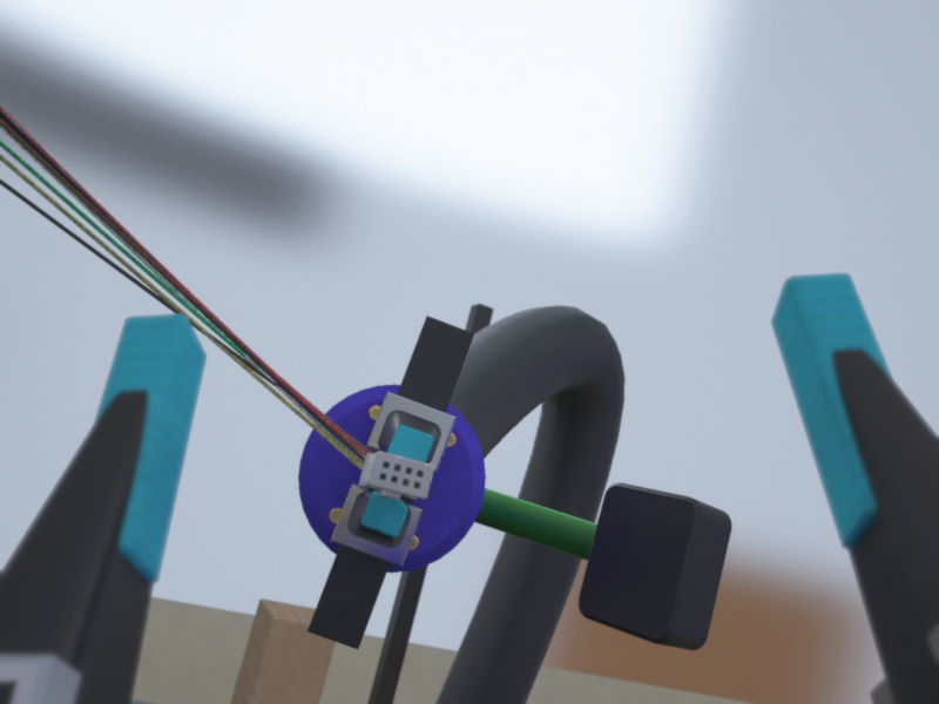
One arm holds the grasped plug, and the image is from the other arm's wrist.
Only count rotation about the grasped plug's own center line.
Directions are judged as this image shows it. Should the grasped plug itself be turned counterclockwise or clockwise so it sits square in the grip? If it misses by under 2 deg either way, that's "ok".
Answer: Clockwise
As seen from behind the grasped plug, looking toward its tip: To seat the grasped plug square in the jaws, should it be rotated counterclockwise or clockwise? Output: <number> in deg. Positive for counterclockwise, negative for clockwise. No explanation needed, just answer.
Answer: 6
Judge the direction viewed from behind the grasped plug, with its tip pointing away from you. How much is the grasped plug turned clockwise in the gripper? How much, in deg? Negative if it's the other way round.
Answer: 6
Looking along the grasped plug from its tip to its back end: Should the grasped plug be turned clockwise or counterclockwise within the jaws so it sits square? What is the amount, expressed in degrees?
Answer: 6 deg clockwise
